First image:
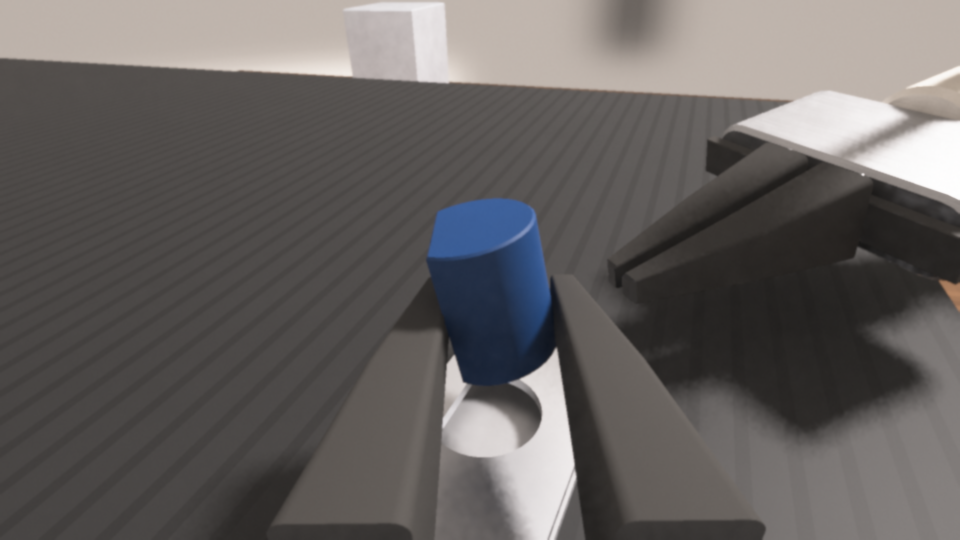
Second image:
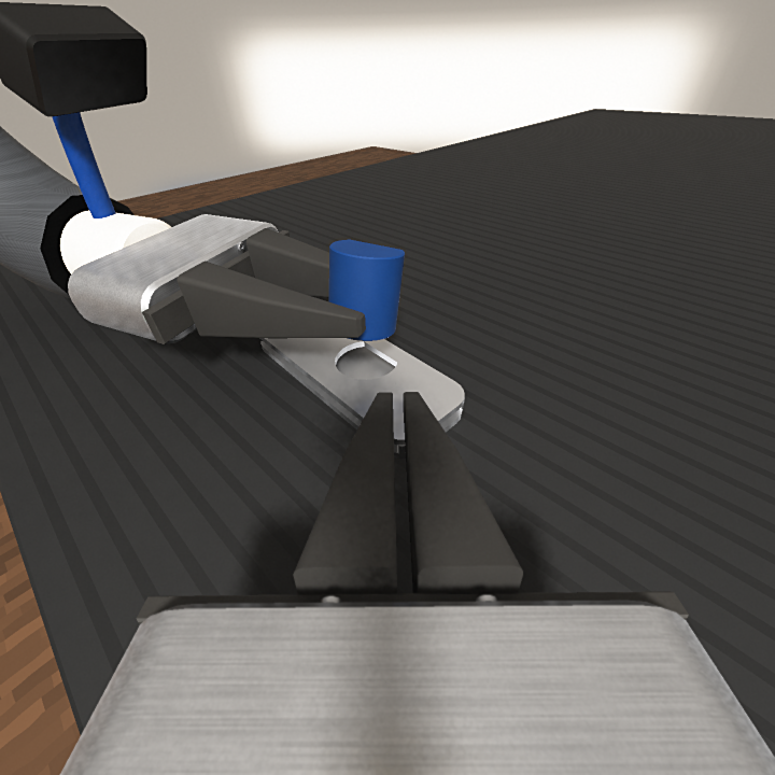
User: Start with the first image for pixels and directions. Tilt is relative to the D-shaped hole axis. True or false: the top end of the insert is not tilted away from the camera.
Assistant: False

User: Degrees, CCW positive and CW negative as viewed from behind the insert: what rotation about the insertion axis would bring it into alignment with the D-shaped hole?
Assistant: -24°

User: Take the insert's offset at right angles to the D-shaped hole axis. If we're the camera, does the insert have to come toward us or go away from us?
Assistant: toward us

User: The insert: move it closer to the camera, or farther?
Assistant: Closer

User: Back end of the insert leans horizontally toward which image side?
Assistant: Left

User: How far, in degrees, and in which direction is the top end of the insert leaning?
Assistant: 11° to the left

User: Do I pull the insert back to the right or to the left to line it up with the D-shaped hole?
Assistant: left

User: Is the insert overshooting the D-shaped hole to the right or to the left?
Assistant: right

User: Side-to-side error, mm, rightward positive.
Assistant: 5.1 mm
